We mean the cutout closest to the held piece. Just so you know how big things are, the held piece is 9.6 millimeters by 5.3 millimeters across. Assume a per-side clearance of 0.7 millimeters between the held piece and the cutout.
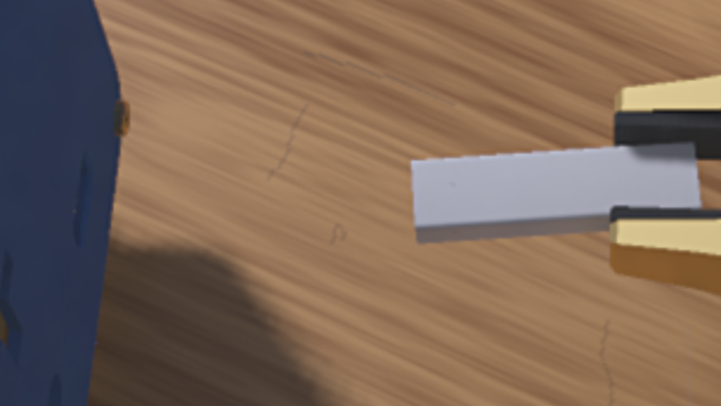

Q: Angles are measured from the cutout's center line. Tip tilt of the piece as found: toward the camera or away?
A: As found, the tip is tilted 3.2° toward the camera.
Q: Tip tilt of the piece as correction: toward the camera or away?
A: As correction, the tip should be tilted 3.2° away from the camera.
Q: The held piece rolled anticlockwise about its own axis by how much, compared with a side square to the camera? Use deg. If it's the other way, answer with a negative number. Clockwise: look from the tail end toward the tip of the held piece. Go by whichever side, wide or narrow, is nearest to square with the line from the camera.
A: -24.5
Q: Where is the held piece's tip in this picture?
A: (414, 202)
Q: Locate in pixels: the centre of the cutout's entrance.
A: (83, 200)
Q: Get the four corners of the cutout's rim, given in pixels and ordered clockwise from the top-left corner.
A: (84, 150), (92, 172), (82, 250), (73, 229)
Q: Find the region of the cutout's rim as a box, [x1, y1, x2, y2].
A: [73, 150, 92, 250]
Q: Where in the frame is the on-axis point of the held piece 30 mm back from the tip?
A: (654, 186)
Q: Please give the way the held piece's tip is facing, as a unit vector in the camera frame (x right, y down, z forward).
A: [-1.00, 0.07, 0.01]
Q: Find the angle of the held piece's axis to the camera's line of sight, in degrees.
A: 88.5°
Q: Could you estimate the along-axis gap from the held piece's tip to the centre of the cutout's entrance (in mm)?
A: 42 mm
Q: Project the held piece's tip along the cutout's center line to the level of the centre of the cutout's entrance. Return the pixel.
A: (79, 189)
